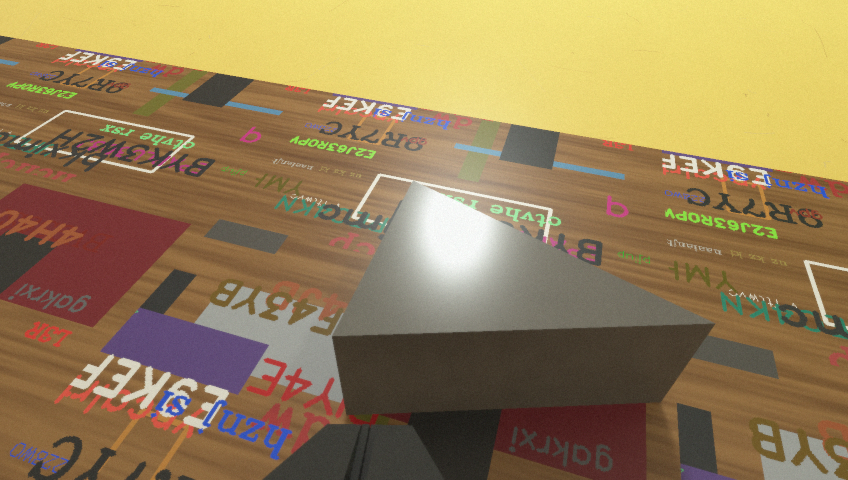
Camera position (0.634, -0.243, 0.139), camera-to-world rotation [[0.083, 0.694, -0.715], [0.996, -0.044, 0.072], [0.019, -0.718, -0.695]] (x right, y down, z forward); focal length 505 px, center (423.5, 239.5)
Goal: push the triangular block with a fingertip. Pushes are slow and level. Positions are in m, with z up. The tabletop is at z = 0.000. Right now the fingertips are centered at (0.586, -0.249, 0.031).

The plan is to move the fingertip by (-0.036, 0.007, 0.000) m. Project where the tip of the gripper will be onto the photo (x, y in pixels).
(396, 309)

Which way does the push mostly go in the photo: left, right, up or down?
up

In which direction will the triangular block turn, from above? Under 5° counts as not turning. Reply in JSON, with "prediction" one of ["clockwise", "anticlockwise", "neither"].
{"prediction": "clockwise"}
